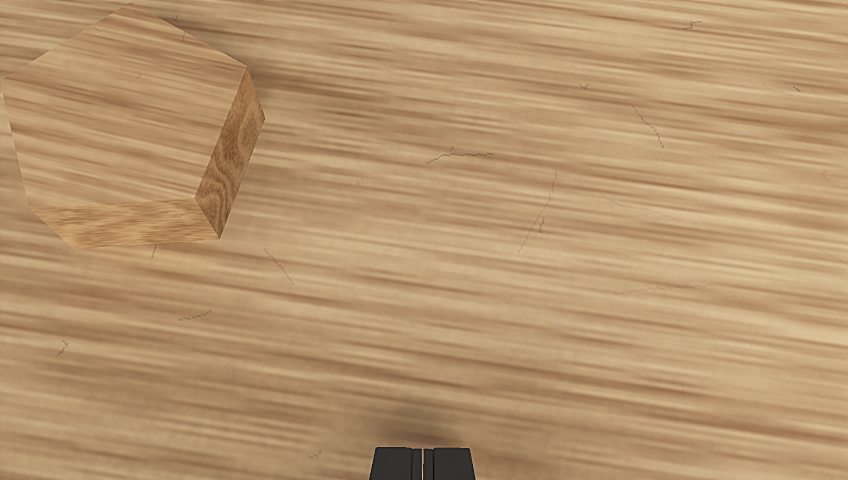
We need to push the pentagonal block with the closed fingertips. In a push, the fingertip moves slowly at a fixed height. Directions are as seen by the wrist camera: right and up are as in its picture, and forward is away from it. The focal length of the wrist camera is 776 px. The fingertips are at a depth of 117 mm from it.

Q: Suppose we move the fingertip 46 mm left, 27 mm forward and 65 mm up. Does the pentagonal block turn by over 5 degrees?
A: Yes

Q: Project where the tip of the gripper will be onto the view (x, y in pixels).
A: (172, 84)

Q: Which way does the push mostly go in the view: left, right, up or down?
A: up

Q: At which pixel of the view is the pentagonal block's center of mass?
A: (137, 133)
